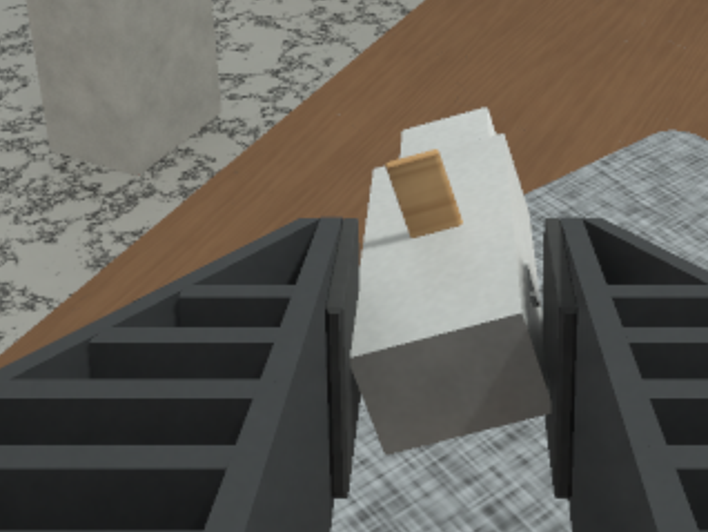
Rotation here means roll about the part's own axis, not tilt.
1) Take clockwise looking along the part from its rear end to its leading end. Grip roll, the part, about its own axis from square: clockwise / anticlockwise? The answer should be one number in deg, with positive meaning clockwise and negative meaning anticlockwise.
-17

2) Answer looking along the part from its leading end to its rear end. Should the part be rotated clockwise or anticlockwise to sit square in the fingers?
anticlockwise
